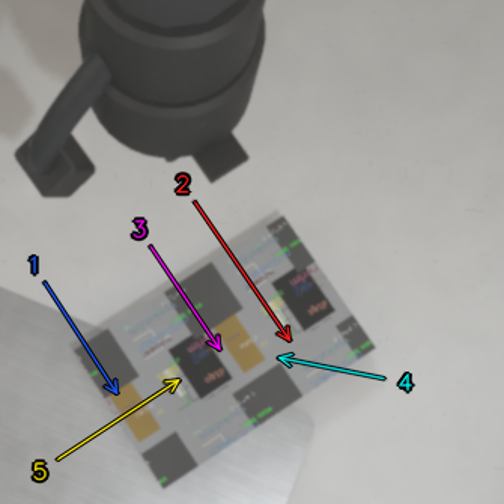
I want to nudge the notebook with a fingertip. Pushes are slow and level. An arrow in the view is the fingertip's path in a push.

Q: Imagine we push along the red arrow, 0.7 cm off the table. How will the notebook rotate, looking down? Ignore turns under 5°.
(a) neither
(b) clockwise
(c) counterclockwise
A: b
